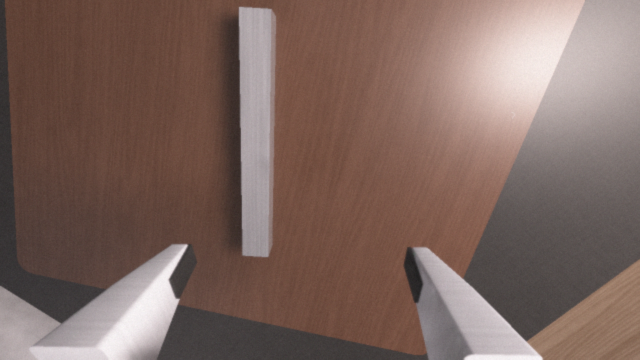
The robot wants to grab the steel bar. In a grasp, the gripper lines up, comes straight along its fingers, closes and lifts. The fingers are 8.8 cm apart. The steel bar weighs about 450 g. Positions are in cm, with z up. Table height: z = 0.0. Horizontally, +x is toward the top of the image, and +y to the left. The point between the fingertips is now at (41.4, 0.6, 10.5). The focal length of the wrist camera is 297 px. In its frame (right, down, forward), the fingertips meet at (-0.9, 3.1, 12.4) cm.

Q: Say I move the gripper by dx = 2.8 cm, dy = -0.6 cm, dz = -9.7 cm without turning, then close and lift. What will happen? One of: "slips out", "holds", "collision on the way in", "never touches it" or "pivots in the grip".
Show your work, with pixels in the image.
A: Open fingertips: (257, 147) and (381, 148)
Their height above the table: 0.8 cm
Way in: a finger hits the steel bar at (253, 161).
Answer: collision on the way in
